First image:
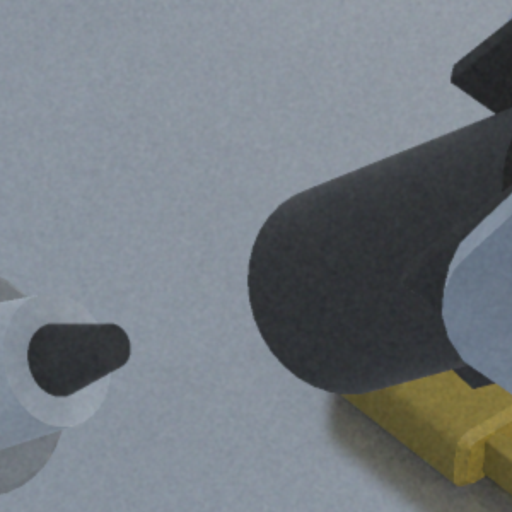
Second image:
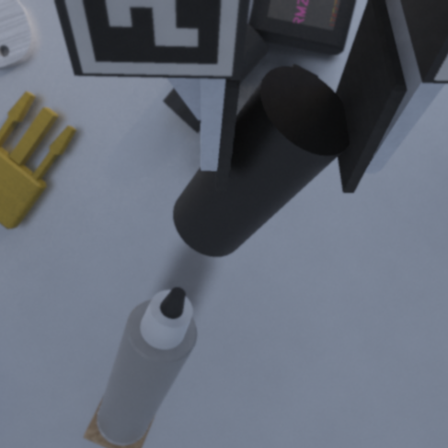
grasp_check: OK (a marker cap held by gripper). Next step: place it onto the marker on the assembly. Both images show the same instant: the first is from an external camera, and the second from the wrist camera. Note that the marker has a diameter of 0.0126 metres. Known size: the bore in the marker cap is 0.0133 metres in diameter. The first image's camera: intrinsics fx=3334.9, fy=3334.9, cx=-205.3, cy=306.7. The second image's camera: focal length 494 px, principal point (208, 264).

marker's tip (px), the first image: (112, 345)
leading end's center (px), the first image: (340, 290)
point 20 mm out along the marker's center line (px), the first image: (273, 304)
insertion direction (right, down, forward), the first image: [-0.54, 0.17, 0.82]
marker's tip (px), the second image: (178, 293)
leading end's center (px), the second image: (208, 222)
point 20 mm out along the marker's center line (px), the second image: (199, 244)
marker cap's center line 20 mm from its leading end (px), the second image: (256, 168)
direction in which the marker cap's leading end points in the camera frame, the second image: [-0.41, 0.39, 0.82]
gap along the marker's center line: 27.3 mm
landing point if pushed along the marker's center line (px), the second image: (178, 292)
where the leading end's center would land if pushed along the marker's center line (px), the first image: (115, 347)
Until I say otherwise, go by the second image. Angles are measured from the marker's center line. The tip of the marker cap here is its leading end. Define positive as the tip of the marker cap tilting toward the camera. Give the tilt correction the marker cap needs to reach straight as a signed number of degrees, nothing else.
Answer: 7.1
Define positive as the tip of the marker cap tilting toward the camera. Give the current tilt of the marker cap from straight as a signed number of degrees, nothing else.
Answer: -7.1
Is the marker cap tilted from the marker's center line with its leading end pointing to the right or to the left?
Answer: left
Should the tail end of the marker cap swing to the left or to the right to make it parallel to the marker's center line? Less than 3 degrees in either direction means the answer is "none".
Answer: left
